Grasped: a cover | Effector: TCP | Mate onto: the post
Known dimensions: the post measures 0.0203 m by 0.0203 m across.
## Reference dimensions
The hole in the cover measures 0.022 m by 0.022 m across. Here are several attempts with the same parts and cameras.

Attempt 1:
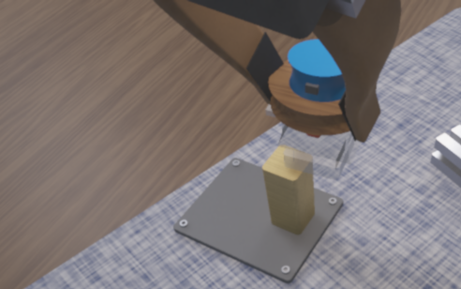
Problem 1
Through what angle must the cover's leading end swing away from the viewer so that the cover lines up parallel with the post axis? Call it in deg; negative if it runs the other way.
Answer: 0

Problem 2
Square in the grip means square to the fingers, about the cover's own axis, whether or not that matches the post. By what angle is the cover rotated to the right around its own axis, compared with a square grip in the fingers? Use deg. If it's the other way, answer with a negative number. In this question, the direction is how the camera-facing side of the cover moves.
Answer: 13

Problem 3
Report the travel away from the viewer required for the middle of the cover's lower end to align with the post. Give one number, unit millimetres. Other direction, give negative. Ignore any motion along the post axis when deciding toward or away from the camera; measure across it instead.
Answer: -2.1

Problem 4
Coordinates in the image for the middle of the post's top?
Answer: (287, 162)

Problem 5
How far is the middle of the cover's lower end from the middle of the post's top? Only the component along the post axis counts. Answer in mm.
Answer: 1.5 mm

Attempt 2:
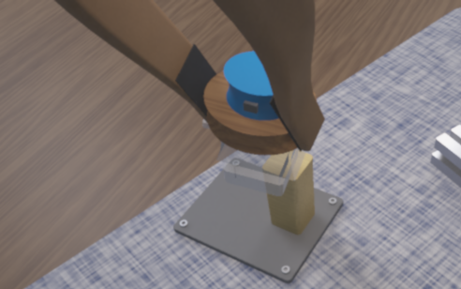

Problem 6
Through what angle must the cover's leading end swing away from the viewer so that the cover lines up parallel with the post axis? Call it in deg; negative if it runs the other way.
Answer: -3

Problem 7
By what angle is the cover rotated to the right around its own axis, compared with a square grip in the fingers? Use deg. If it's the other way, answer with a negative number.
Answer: 14

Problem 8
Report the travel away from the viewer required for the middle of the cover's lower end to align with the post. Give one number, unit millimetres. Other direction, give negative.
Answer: 9.1

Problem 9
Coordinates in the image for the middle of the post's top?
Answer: (287, 162)

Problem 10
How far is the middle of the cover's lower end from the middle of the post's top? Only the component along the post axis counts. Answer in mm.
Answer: 6.7 mm
